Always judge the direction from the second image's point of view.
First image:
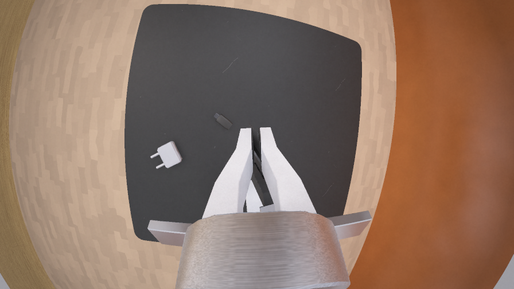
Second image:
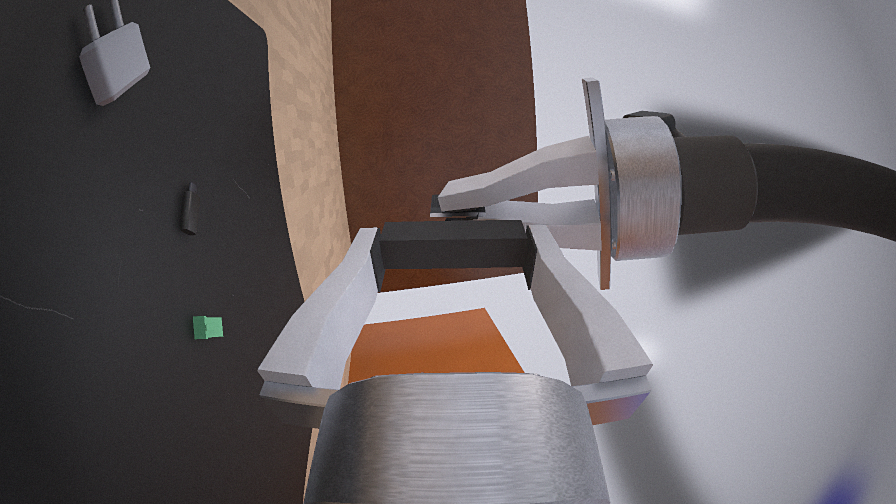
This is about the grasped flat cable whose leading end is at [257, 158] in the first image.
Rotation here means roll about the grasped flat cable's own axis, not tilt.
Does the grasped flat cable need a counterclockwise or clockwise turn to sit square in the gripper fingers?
counterclockwise
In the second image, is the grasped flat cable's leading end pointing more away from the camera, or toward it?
toward
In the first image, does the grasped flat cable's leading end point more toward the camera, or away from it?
away
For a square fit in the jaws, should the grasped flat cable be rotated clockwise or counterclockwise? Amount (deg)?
counterclockwise, 13.2 deg
